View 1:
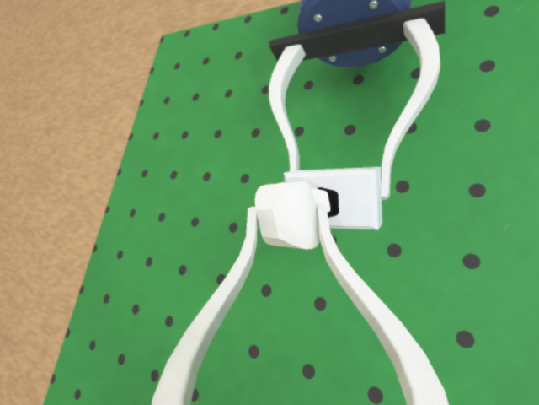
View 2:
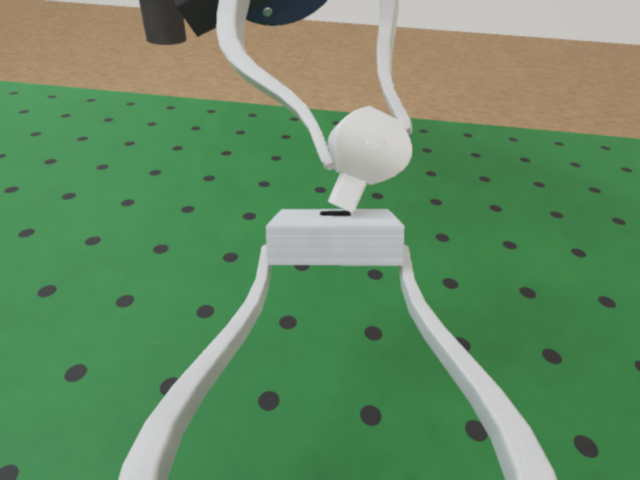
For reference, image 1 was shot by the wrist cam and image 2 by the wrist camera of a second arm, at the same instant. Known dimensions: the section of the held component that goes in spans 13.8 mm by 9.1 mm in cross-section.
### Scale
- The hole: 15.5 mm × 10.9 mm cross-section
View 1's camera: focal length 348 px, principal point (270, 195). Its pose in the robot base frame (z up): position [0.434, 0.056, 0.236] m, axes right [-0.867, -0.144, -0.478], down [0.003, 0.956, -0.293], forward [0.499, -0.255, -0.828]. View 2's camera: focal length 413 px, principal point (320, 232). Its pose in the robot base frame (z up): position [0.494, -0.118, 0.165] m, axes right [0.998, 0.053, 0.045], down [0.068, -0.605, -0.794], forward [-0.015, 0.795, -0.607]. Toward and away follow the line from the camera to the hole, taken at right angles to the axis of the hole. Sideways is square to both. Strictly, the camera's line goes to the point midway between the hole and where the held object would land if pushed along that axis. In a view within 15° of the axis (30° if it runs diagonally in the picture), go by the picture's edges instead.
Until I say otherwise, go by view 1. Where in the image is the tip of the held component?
(322, 201)
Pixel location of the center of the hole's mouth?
(327, 203)
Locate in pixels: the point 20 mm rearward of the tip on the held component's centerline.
(293, 212)
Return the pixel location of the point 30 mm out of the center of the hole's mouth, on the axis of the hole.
(307, 215)
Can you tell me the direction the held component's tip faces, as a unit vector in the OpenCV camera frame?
[0.75, -0.25, 0.62]
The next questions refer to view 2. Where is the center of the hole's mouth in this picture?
(335, 213)
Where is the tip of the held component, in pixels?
(340, 206)
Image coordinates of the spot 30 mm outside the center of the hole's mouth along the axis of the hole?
(335, 132)
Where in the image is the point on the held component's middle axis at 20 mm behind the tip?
(361, 157)
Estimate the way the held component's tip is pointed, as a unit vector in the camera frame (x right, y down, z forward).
[-0.40, 0.91, 0.08]
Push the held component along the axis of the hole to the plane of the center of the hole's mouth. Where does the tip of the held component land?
(340, 213)
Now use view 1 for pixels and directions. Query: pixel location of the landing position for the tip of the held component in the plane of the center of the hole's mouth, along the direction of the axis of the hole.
(323, 200)
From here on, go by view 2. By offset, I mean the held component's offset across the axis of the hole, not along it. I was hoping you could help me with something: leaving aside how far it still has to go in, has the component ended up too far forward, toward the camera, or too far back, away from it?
forward
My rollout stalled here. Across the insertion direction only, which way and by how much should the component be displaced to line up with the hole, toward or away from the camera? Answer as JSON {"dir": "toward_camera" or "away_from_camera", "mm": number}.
{"dir": "away_from_camera", "mm": 1.4}
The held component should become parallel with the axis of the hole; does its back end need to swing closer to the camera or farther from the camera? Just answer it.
Closer
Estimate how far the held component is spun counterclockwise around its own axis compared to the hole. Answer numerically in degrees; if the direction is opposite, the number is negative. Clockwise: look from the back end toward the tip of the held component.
6
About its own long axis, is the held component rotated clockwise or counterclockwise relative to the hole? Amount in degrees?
6° counterclockwise
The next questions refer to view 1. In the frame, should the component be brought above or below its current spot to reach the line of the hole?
Below
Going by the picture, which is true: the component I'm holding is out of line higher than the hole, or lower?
higher
